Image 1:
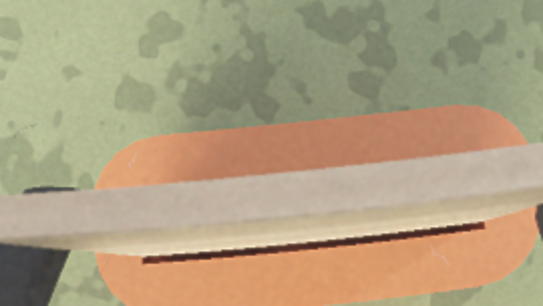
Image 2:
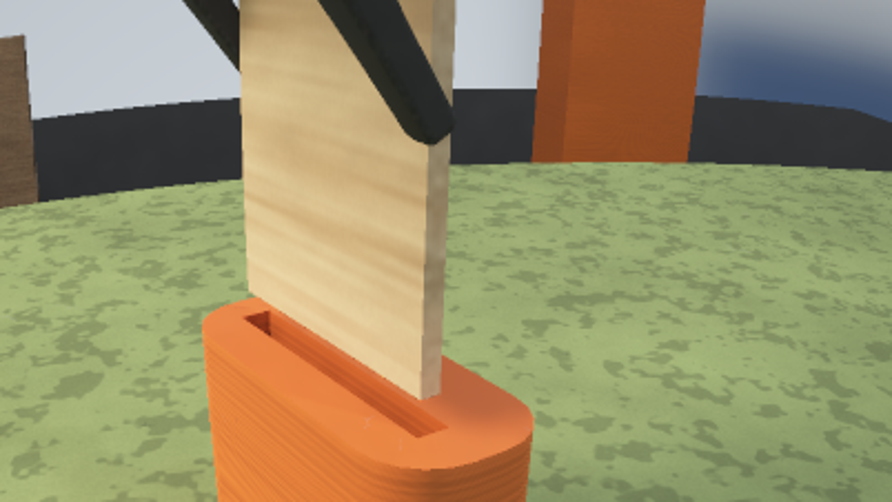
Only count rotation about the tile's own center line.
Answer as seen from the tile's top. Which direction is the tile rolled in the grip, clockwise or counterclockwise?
Counterclockwise
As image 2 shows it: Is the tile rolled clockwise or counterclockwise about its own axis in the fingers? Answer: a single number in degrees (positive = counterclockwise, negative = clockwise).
+7
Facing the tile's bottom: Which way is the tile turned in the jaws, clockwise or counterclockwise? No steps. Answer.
Clockwise
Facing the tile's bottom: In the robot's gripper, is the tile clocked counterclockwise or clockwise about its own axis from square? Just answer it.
Clockwise
